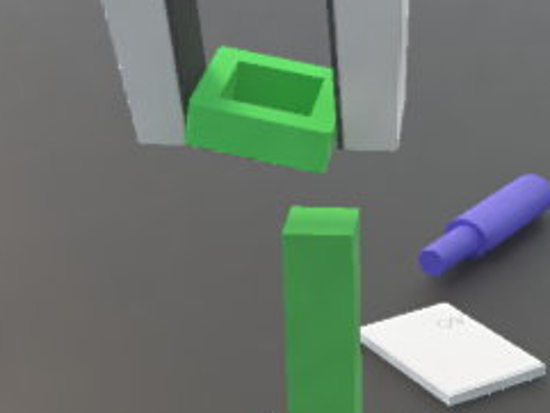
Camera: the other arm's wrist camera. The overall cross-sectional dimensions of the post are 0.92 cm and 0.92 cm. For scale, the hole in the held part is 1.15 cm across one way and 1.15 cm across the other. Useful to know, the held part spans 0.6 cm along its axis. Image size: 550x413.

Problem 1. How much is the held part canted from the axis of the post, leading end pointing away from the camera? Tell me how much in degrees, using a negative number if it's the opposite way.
9
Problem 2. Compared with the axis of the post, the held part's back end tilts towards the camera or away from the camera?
Towards
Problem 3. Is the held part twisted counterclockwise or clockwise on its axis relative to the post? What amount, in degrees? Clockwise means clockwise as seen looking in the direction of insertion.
Clockwise, 2°
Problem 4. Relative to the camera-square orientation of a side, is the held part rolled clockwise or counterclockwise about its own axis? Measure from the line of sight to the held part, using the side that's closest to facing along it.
Clockwise
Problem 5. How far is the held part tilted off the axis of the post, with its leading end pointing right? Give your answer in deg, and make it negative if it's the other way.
-10
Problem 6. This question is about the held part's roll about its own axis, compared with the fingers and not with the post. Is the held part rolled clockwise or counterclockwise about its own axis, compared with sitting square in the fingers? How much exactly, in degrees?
Clockwise, 1°
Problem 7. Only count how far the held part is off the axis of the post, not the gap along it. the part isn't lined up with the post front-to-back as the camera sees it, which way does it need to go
back, away from the camera
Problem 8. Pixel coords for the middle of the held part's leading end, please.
[266, 128]
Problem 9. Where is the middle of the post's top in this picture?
[321, 220]
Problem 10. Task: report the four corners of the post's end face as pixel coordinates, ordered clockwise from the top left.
[291, 206], [359, 208], [352, 235], [282, 233]
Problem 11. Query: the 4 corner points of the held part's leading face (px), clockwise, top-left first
[215, 85], [345, 113], [324, 176], [182, 145]
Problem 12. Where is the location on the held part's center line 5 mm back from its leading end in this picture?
[272, 94]
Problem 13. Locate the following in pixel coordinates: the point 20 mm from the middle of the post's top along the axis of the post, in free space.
[318, 76]
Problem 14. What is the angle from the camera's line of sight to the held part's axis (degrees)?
62°
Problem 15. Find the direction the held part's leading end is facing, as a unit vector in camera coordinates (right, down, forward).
[-0.12, 0.86, 0.50]
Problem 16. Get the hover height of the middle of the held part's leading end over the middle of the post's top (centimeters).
1.41 cm
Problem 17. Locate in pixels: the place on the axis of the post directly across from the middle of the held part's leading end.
[319, 120]
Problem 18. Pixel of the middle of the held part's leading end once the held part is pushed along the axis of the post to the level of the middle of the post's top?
[270, 230]
